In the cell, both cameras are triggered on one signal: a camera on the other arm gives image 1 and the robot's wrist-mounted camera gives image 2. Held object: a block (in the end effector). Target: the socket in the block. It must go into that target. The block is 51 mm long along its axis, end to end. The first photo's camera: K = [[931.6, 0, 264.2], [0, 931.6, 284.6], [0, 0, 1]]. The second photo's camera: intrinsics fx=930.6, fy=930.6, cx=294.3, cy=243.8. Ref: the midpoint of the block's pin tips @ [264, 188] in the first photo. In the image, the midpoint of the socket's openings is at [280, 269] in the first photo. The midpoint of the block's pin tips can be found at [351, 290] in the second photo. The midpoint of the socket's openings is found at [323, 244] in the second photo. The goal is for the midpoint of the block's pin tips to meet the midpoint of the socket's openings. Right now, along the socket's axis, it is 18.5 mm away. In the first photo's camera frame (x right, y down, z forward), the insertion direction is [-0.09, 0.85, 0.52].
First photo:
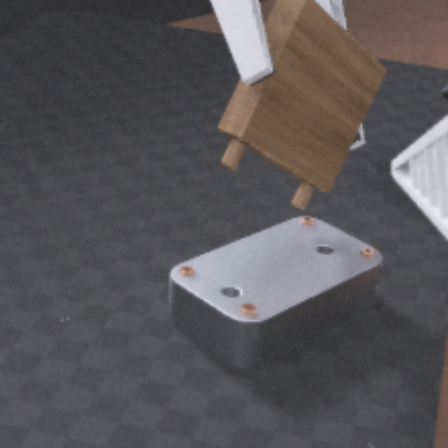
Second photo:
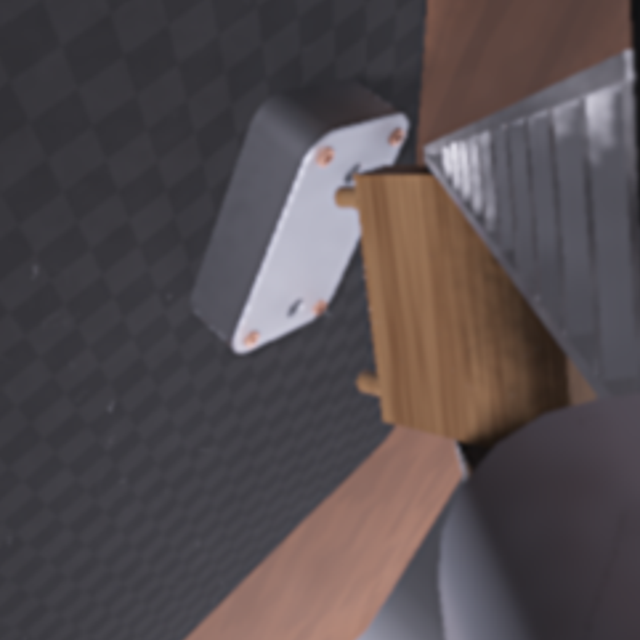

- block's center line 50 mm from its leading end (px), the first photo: [337, 34]
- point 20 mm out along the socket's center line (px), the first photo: [287, 208]
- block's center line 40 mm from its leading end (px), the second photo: [521, 313]
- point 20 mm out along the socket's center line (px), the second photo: [386, 297]
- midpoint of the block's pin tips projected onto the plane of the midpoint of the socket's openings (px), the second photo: [289, 239]
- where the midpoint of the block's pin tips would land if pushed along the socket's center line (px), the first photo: [259, 242]
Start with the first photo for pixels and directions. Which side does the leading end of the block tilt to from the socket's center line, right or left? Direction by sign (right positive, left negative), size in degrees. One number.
-19
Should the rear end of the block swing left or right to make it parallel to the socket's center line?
left
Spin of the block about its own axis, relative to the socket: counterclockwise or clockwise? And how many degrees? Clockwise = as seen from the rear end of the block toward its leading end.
counterclockwise, 2°
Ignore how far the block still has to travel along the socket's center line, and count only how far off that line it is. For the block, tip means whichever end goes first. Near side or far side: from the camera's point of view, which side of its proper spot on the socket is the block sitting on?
Far side
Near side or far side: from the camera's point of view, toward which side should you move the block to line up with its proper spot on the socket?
Near side
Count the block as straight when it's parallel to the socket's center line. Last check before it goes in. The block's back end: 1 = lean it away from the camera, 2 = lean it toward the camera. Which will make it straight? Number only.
2
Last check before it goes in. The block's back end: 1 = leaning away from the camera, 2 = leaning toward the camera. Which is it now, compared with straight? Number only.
1
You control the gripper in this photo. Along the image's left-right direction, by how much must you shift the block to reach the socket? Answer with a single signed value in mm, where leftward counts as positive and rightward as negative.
-7.0 mm
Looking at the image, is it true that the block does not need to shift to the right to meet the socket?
No
